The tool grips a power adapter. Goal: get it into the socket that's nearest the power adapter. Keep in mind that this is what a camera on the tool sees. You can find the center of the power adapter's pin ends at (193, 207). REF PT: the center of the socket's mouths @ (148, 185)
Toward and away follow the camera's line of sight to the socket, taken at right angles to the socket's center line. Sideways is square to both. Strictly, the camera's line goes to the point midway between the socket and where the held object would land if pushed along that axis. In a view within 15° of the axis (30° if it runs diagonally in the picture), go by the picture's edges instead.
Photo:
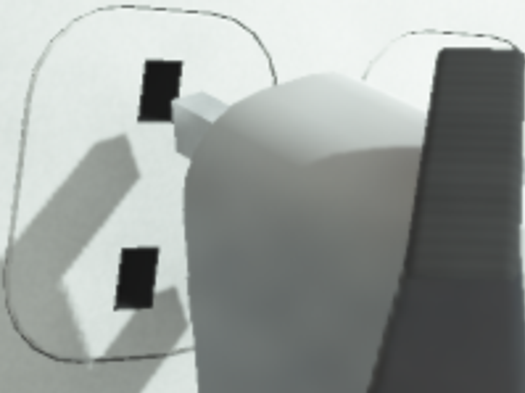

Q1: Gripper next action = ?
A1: Swing the power adapter's tail end 7 degrees up in the image and 4 degrees toward the camera, pivoting on its tip. Turn it 18 degrees clockwise, as seen from its tail end. Move the power adapter 1 mm up in the image and 4 mm toward the camera. Then push it straight in.
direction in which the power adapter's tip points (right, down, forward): [-0.66, -0.23, 0.71]
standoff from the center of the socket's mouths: 4 mm
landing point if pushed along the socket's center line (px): (175, 200)
